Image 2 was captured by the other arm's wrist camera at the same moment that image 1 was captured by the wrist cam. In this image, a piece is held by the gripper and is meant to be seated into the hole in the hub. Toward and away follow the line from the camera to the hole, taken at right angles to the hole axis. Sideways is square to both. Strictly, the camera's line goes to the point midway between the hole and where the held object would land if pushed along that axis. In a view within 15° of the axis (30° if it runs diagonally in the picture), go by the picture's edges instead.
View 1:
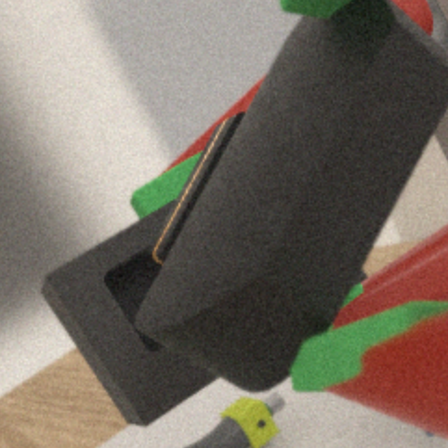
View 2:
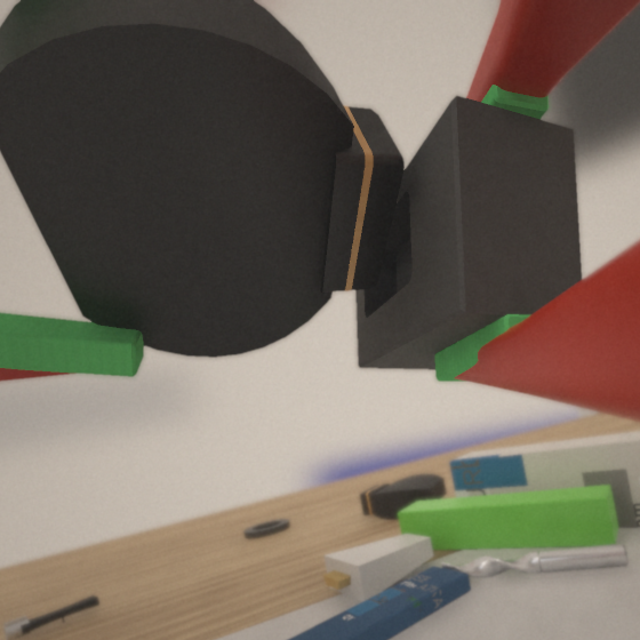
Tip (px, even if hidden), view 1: x=216, y=214
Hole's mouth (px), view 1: x=190, y=275
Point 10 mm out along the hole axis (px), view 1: x=203, y=267
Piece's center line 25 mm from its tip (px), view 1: x=268, y=200
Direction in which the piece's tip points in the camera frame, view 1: [-0.37, -0.16, 0.91]
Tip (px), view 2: x=376, y=207
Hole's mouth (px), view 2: x=384, y=262
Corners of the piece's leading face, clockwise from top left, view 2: x=376, y=110, x=405, y=161, x=376, y=288, x=355, y=239
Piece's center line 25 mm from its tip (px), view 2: x=244, y=207
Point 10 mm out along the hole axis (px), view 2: x=339, y=257
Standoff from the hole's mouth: 4.6 mm
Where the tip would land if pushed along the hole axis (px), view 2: x=398, y=210
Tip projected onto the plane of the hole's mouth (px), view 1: x=209, y=219
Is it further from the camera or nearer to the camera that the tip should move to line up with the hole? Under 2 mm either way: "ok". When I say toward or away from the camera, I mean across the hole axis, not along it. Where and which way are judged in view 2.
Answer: Further
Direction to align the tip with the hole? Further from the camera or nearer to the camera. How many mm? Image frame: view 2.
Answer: Further, 5.3 mm
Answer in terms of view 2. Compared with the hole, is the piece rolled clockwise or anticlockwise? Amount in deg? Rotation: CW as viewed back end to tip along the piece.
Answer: Anticlockwise, 29°
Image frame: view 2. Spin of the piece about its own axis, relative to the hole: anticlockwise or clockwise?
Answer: Anticlockwise
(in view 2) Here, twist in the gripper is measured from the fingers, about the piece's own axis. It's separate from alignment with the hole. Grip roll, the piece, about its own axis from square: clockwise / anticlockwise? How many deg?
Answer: Clockwise, 28°
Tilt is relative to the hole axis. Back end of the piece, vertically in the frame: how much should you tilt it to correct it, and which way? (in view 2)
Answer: 8°, up
